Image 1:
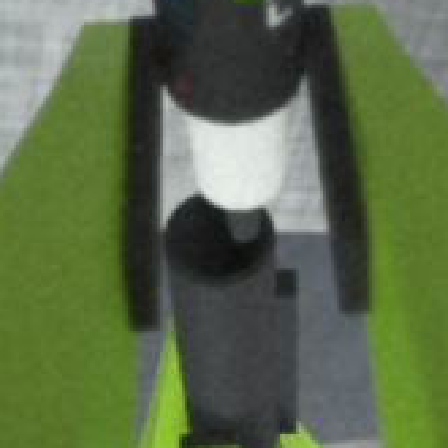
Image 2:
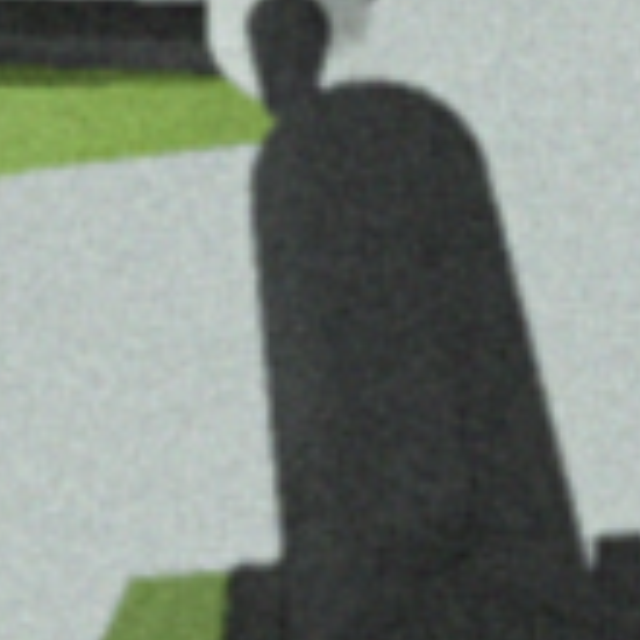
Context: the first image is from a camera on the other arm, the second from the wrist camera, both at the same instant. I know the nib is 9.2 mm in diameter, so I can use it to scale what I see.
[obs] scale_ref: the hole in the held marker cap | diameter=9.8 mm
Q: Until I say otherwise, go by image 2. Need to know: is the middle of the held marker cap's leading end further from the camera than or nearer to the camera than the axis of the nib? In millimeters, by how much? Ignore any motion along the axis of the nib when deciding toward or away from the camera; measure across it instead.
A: 2.4 mm further
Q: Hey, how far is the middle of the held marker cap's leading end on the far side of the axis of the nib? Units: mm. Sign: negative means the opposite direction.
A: 2.4
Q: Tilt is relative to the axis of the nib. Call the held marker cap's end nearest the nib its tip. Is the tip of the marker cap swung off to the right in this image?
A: No.
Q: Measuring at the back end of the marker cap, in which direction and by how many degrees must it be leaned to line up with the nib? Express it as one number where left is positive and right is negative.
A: +2.6°
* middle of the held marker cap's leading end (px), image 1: (218, 235)
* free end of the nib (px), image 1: (244, 230)
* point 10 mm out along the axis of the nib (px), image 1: (248, 283)
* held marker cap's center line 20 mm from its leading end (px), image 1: (226, 325)
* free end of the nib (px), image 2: (288, 98)
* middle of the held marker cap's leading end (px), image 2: (370, 190)
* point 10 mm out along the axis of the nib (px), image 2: (289, 176)
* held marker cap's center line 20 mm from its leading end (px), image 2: (401, 373)
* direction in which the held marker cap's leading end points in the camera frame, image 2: [-0.14, -0.54, 0.83]
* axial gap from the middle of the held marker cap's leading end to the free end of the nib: 6.1 mm
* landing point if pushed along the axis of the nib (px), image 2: (367, 142)
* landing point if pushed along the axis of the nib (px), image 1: (215, 201)
